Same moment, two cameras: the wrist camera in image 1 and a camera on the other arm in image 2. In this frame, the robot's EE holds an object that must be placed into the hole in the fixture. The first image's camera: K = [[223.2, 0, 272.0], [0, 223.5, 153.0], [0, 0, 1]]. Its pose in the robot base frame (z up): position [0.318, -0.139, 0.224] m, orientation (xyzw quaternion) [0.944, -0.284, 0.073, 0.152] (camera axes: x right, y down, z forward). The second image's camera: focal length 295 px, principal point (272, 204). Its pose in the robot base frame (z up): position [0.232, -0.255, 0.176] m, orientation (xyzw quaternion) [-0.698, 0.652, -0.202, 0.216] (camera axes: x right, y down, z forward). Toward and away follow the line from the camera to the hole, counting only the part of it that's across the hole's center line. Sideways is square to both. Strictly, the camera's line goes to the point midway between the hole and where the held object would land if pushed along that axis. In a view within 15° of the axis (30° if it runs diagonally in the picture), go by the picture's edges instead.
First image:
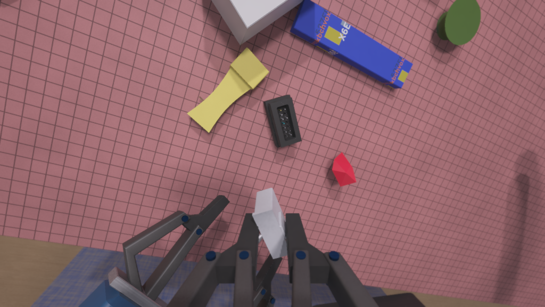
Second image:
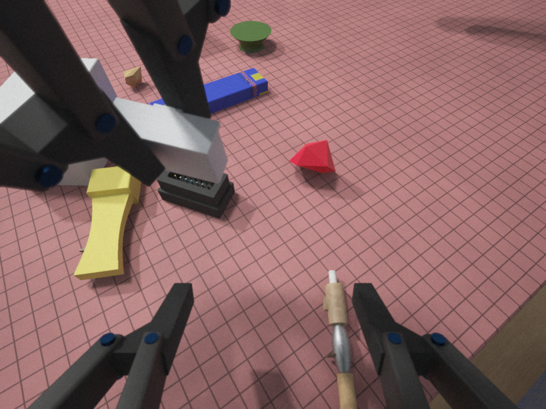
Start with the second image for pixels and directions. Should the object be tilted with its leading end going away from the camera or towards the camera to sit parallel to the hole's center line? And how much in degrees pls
towards, 14°
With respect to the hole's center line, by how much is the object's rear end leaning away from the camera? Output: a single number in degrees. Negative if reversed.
-14
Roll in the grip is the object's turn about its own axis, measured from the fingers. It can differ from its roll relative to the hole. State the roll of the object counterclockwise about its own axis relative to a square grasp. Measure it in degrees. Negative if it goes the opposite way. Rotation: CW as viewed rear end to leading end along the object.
19
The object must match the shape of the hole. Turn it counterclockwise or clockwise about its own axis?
clockwise
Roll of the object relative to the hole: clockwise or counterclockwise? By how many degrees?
counterclockwise, 5°
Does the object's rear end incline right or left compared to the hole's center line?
left
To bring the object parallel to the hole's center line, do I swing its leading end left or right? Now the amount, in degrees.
left, 7°
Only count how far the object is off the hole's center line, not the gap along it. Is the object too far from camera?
No
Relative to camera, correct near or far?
Far
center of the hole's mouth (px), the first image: (286, 123)
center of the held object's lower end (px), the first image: (272, 209)
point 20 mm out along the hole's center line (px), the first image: (293, 125)
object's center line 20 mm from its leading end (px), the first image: (272, 231)
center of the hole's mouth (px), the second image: (192, 176)
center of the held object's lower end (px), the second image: (183, 161)
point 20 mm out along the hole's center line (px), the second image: (185, 156)
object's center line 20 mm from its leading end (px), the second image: (164, 131)
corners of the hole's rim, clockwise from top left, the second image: (175, 164), (218, 177), (210, 190), (166, 176)
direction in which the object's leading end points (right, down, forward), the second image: [0.01, 0.32, 0.95]
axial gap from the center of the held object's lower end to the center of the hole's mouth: 72.0 mm
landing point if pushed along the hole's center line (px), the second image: (214, 246)
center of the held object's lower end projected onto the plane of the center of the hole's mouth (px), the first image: (255, 173)
